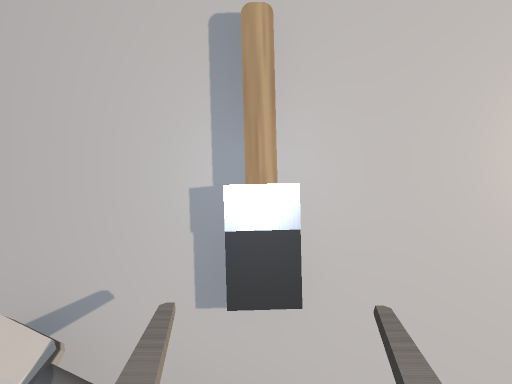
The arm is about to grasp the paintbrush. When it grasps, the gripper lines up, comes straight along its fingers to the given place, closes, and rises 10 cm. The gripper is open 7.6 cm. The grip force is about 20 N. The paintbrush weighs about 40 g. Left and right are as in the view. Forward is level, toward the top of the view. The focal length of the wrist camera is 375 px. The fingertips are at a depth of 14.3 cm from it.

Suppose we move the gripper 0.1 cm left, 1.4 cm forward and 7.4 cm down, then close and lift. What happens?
It's held firmly, and lifts cleanly.
